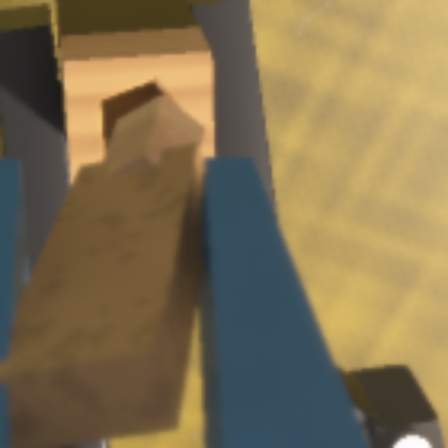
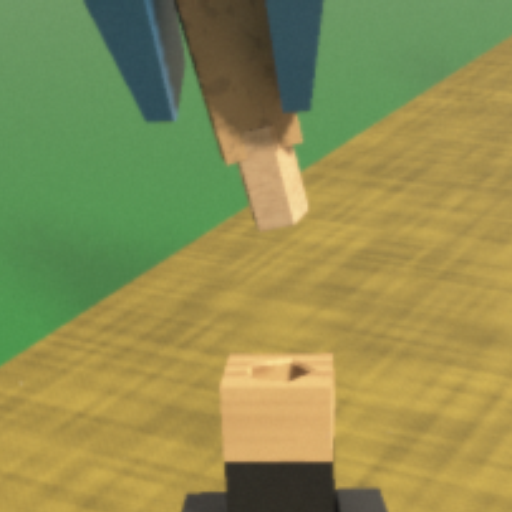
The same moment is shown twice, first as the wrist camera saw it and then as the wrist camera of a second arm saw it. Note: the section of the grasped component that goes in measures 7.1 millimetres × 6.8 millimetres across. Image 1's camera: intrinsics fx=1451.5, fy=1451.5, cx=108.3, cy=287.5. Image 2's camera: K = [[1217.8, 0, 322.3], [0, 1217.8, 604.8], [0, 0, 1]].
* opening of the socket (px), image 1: (140, 125)
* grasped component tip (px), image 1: (161, 135)
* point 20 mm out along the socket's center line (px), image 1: (160, 198)
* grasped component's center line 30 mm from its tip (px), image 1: (102, 332)
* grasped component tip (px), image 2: (280, 219)
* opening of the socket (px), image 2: (278, 370)
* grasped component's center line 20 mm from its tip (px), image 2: (234, 49)
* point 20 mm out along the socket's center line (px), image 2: (273, 207)
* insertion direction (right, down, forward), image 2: [0.02, 0.87, 0.49]
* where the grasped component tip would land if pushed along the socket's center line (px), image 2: (284, 358)
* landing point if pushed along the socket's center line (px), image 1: (144, 77)
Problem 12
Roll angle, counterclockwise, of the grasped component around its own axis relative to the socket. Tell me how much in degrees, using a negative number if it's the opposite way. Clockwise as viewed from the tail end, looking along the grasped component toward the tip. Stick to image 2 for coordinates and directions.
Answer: 13.0
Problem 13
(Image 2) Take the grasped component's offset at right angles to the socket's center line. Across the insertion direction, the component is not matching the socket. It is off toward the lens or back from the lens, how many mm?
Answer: Back from the lens, 5 mm.
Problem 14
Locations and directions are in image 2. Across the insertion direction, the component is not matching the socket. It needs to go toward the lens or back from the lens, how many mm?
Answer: Toward the lens, 5 mm.
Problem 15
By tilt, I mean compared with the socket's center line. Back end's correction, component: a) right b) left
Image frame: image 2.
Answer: a
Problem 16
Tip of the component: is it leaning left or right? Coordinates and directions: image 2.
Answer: Right.
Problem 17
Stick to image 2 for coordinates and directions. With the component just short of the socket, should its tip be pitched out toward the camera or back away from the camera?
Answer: Out toward the camera
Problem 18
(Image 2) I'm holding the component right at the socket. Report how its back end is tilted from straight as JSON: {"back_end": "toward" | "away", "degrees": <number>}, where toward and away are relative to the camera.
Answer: {"back_end": "toward", "degrees": 6.1}
